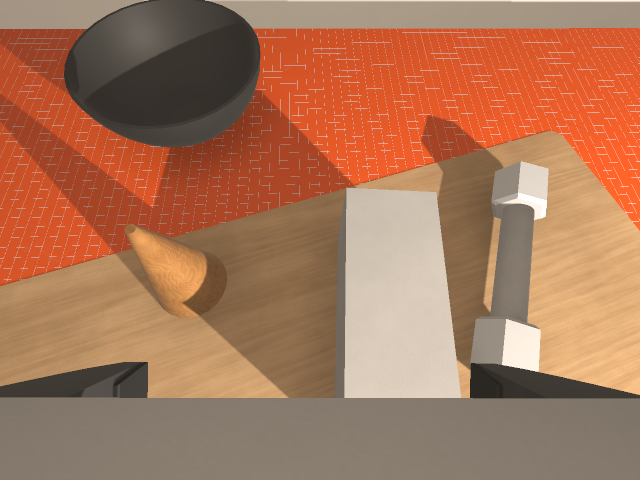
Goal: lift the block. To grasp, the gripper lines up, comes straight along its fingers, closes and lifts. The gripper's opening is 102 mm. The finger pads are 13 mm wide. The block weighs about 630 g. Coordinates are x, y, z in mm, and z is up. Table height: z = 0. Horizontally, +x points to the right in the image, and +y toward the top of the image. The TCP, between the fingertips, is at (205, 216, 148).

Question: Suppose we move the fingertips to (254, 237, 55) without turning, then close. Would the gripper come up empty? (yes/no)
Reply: no
